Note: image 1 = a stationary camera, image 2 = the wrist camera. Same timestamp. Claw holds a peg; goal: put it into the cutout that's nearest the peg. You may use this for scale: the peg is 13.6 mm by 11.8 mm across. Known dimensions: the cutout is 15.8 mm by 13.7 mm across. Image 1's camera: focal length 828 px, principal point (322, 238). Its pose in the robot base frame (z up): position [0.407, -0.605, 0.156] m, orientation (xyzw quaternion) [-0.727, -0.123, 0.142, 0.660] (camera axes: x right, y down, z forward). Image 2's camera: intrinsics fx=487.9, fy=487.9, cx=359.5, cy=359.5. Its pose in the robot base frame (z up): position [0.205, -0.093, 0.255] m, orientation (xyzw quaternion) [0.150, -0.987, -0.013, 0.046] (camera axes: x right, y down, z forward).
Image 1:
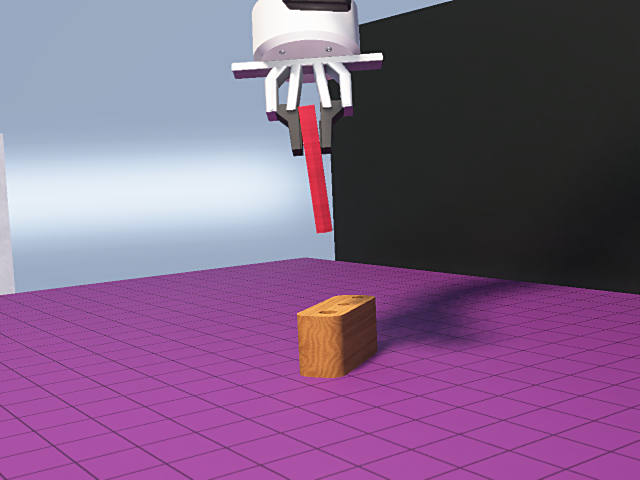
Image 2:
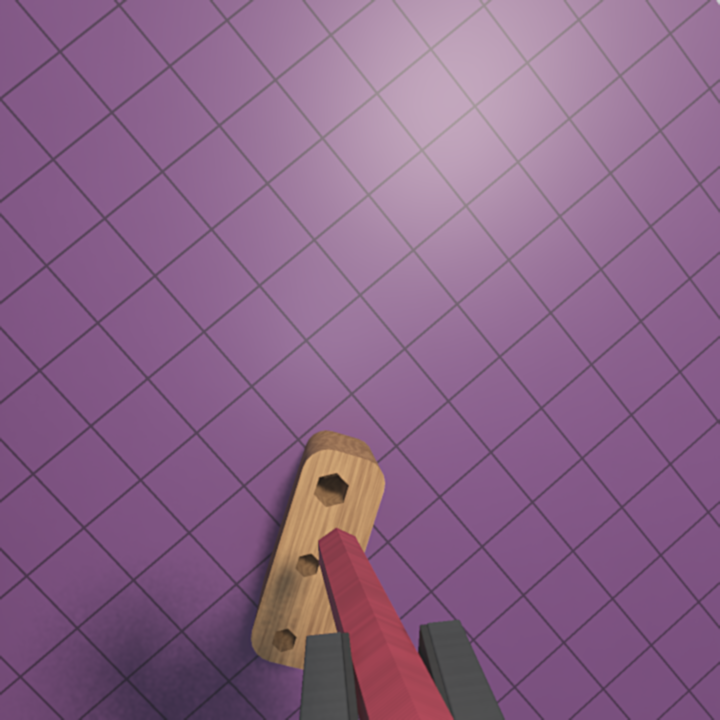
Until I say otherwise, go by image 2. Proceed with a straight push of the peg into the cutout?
Not yet. Tilt the peg's rear end 6° left and 4° farther from the camera, pivoting on its leading end. Turn it 20° clockwise, as seen from its rear end. Then guide it straight in.
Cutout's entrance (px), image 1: (328, 312)
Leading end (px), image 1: (324, 231)
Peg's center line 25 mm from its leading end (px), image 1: (319, 198)
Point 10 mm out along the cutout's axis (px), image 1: (327, 299)
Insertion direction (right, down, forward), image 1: [0.04, 1.00, 0.09]
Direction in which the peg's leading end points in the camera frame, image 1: [0.14, 0.98, 0.15]
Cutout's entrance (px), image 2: (331, 489)
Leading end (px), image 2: (337, 549)
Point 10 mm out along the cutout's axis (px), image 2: (332, 497)
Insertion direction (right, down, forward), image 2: [-0.09, -0.04, 1.00]
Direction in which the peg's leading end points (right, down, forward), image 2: [-0.18, 0.04, 0.98]
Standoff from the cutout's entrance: 60.9 mm
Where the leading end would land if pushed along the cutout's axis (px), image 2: (331, 489)
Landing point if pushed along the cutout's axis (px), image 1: (328, 312)
